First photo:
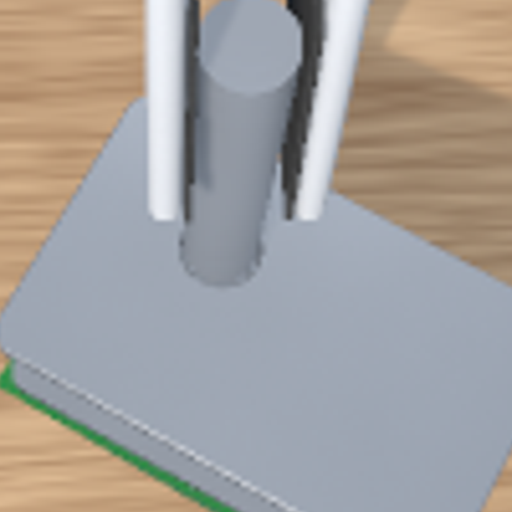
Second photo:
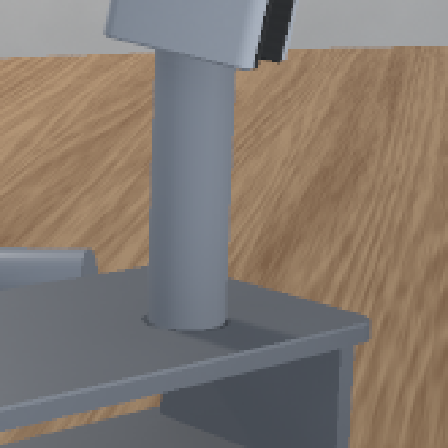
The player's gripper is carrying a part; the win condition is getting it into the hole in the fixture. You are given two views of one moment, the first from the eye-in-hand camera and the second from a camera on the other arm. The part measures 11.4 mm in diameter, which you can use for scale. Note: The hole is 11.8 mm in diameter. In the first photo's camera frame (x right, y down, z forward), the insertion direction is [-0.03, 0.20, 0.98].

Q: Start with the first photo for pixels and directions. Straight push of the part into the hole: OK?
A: Yes. It's lined up and straight, so guide it straight in.
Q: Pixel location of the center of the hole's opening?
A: (220, 248)
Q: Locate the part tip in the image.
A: (220, 247)
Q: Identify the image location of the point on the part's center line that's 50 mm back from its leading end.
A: (240, 110)
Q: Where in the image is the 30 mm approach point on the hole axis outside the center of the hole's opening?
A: (230, 175)
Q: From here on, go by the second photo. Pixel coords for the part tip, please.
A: (186, 319)
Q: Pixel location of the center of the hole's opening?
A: (185, 320)
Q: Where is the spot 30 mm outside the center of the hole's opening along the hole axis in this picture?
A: (192, 112)
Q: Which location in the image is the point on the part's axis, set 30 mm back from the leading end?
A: (193, 111)
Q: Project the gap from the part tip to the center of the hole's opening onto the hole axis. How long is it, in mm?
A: 0.2 mm
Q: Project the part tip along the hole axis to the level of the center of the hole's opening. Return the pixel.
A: (186, 320)
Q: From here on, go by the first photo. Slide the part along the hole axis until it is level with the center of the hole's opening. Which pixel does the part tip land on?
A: (220, 247)
